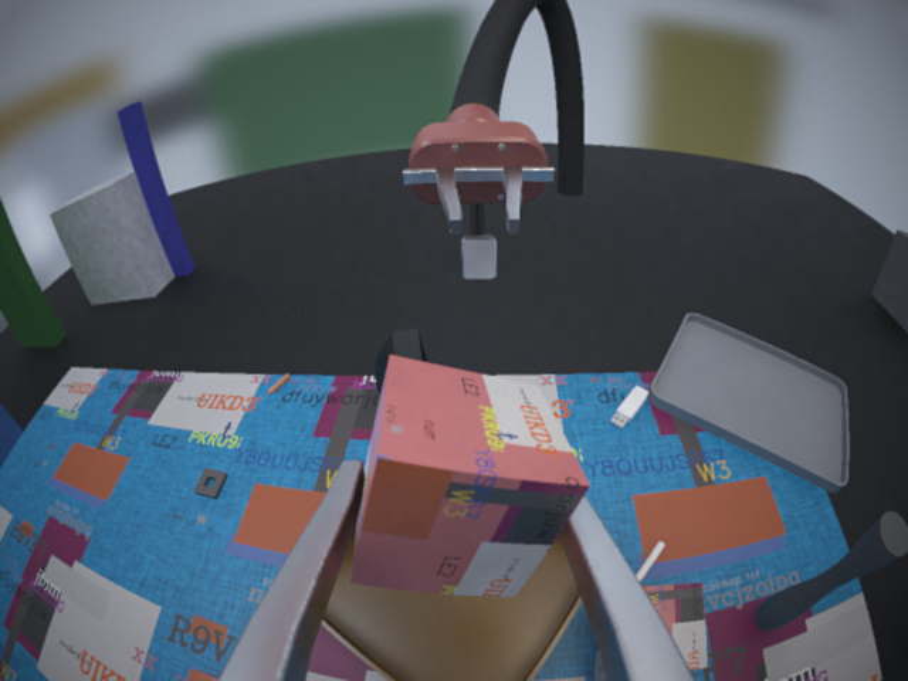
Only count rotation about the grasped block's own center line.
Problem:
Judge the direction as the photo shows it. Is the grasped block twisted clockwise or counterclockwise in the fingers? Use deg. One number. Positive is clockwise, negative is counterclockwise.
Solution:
16
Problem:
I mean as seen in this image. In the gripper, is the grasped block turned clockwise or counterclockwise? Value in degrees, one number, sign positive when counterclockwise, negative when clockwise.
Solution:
-16
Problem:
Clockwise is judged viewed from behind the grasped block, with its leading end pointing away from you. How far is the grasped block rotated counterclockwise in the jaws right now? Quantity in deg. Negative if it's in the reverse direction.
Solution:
-16
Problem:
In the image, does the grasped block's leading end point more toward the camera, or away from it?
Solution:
Away
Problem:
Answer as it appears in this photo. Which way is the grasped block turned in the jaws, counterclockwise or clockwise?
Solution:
Clockwise
